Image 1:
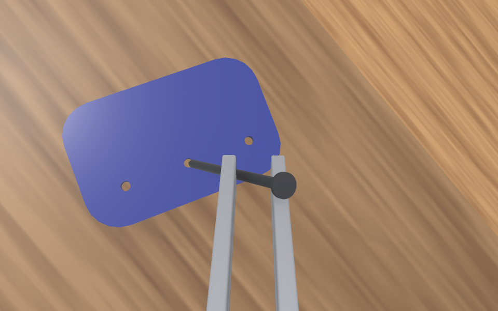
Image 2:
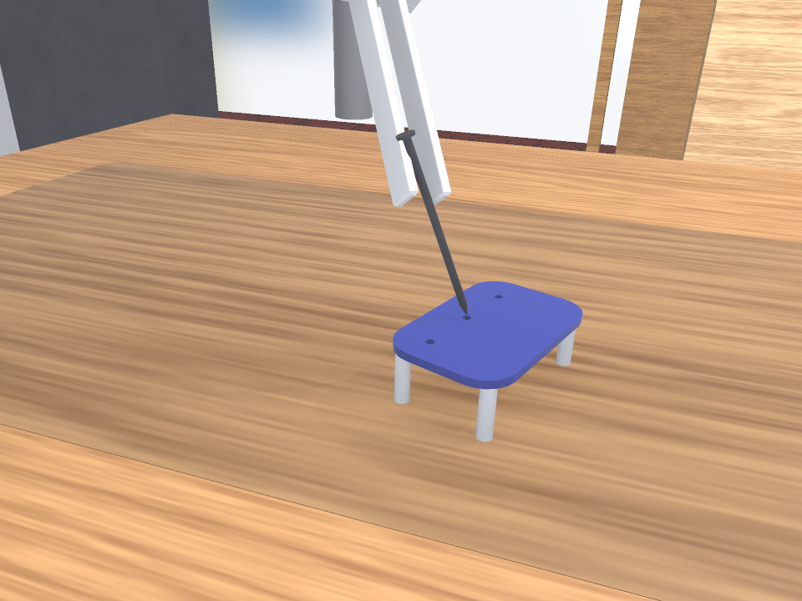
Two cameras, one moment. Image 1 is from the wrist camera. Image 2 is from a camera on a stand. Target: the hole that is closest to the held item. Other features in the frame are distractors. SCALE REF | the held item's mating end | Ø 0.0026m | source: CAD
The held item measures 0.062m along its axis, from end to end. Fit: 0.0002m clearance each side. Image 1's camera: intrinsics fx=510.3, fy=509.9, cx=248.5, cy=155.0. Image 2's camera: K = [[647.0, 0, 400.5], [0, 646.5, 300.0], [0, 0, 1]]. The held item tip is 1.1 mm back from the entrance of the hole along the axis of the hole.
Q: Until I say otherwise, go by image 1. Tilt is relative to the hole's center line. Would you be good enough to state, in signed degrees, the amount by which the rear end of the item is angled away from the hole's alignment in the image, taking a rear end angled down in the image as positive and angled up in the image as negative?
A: +9°
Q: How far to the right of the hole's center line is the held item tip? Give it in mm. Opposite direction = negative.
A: 0
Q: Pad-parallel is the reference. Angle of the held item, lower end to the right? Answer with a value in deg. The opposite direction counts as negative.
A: -26
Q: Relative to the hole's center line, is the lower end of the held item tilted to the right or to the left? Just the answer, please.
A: Left
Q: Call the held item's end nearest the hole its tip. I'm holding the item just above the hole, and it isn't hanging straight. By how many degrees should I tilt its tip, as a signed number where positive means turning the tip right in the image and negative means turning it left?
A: 18°
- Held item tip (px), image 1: [188, 162]
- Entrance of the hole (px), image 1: [188, 162]
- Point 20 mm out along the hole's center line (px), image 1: [189, 156]
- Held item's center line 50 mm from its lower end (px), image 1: [258, 179]
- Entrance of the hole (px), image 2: [466, 317]
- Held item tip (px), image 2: [466, 314]
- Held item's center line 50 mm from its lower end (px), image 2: [418, 173]
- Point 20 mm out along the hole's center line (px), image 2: [471, 261]
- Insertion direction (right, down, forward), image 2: [-0.02, 0.90, 0.43]
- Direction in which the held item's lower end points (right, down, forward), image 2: [0.33, 0.84, 0.43]
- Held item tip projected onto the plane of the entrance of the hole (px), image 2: [466, 317]
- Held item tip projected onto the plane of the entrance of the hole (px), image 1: [188, 163]
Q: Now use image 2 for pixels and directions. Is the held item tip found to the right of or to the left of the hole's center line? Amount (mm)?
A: 0 mm
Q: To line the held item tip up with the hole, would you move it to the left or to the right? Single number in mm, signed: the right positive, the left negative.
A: 0
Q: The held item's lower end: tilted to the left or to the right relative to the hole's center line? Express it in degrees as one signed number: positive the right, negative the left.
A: 20
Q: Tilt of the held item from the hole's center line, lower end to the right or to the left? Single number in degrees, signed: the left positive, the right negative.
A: -20
